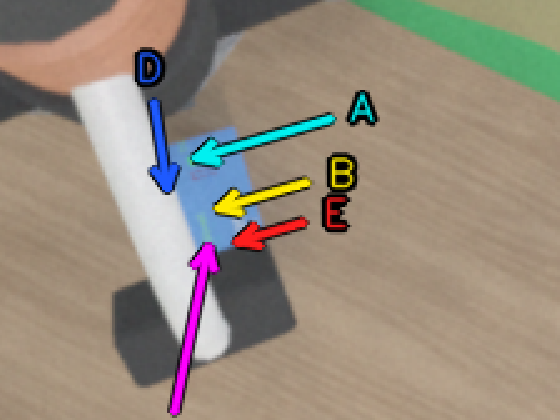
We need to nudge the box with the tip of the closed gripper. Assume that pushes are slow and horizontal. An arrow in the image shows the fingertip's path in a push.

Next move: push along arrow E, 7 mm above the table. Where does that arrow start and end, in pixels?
From (303, 222) to (238, 241)

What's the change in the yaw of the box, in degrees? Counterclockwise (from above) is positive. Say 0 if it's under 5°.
-30
